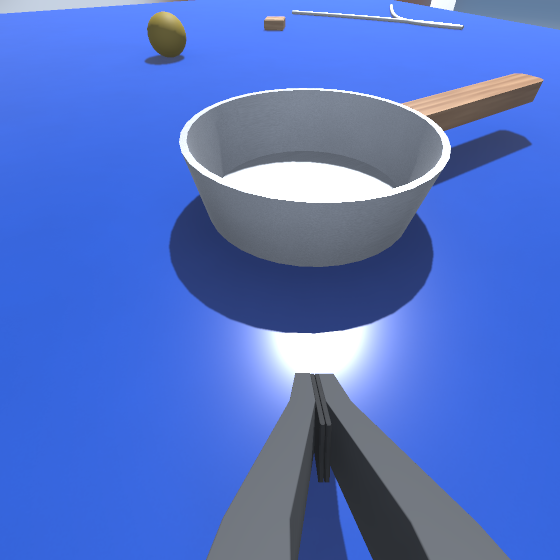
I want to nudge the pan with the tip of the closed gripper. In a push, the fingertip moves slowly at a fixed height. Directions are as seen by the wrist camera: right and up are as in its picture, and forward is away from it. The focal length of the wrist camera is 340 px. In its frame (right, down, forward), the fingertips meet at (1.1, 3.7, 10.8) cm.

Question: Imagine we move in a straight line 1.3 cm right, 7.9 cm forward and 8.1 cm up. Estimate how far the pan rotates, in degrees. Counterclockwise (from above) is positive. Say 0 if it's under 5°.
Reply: 0

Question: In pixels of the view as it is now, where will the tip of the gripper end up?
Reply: (322, 199)

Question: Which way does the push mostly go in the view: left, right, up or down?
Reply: up

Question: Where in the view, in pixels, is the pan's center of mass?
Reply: (326, 171)

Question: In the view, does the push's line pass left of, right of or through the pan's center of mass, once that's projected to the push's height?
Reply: Through it
